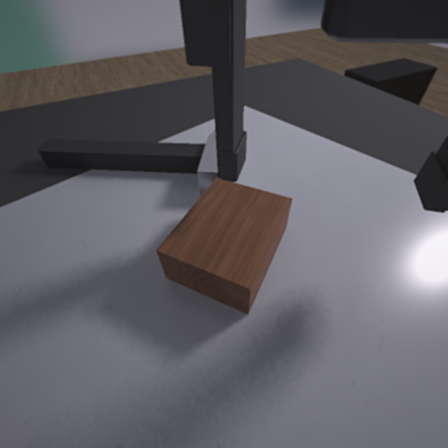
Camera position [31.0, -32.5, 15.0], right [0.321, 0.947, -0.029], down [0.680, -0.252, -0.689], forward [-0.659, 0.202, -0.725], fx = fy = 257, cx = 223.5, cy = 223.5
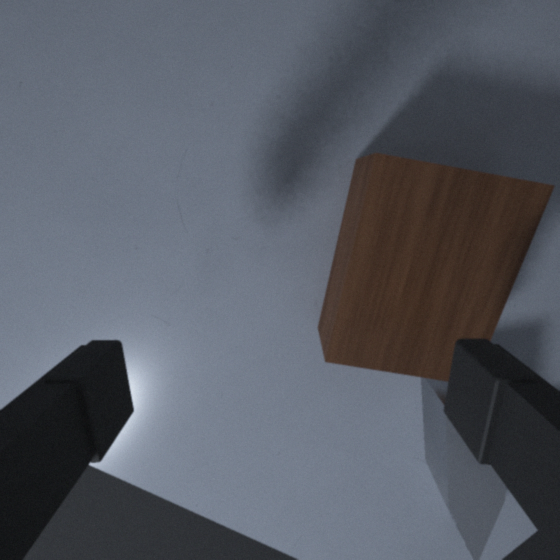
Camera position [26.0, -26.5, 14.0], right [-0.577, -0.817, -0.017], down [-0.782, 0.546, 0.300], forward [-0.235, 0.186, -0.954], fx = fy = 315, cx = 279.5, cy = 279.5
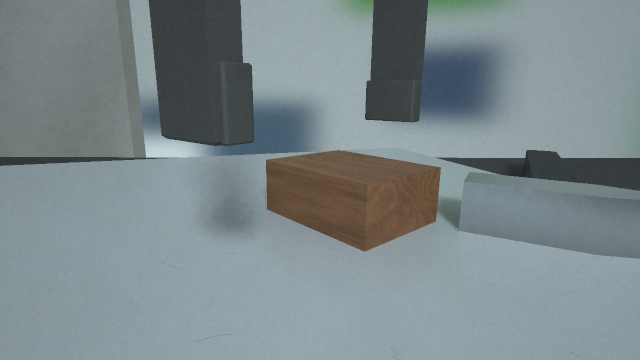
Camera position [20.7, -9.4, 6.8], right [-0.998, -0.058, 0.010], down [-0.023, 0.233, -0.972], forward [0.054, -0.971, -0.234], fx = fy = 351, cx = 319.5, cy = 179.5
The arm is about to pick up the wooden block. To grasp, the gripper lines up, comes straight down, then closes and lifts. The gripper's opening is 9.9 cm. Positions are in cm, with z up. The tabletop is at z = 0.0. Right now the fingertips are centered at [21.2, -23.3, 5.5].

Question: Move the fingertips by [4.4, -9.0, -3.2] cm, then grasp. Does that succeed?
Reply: No.

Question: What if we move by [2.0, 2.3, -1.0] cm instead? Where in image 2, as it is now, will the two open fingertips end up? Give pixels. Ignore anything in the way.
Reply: [53, 353] and [343, 352]

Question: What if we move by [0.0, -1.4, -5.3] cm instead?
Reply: [204, 295] and [419, 294]

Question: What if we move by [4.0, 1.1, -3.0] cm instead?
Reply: [73, 271] and [334, 269]

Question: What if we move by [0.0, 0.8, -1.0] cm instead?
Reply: [125, 371] and [411, 371]
